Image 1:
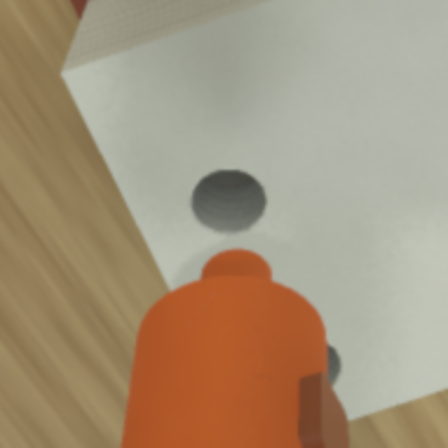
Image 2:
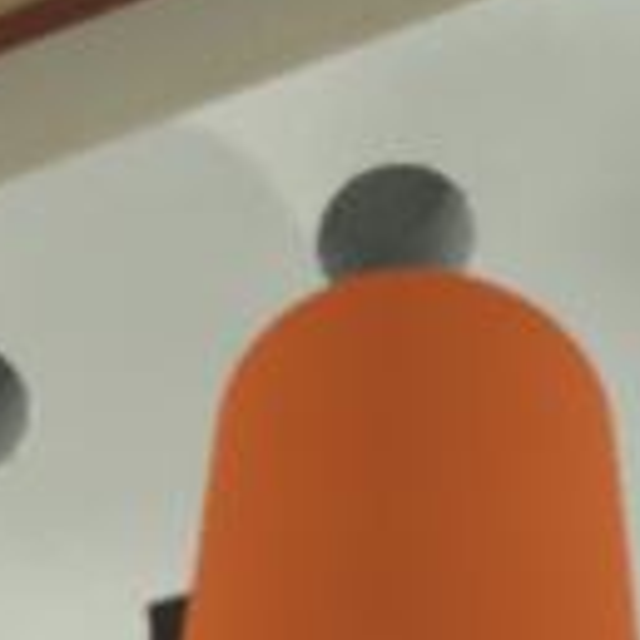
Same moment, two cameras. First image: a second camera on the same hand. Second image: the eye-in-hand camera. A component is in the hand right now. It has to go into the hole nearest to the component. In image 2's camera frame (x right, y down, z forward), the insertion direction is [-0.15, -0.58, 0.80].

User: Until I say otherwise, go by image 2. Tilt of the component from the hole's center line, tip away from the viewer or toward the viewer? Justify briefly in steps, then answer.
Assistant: Tip at (416, 368)
20 mm back along its center line: (413, 535)
If it were straight, that would be at (474, 534)
The difference has a component of 17.8 px toward the viewer
At about 15.71 px/mm, that's 17.8 / 15.71 = 1.1 mm
Its tail end leans asin(1.1 / 20) = 3° that way, so its tip points away from the viewer
Final answer: away
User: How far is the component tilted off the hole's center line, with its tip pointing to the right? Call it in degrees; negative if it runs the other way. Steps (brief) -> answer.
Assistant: Tip at (416, 368)
20 mm back along its center line: (413, 535)
If it were straight, that would be at (474, 534)
The difference has a component of 57.3 px to the left
At about 18.43 px/mm, that's 57.3 / 18.43 = 3.1 mm
Its tail end leans asin(3.1 / 20) = 9° that way, so its tip points to the right
Final answer: +9
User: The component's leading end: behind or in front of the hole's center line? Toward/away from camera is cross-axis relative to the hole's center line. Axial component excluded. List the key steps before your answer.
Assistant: Image 2: tip at (416, 368), hole at (397, 241)
Image 1: tip at (236, 273), hole at (228, 202)
Let g be the gap along the axis, d the offset away from image 2's camera, and s the offset to the right in image 2
s ≈ -1.6 mm
In image 2 it looks 7.4 mm out along the axis: 0.43 g + 0.9 d + 0.01 s = 7.4
In image 1 it looks 8.8 mm out along the axis: 0.57 g - 0.36 d - 0.74 s = 8.8
Solving: g = 14.3 mm, d = 1.4 mm
Final answer: behind
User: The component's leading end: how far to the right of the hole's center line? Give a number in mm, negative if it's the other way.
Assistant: -1.6
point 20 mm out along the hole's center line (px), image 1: (218, 296)
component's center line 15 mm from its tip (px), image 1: (230, 370)
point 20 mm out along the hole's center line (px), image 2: (449, 382)
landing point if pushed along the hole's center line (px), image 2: (382, 269)
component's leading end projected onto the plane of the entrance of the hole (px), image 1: (242, 207)
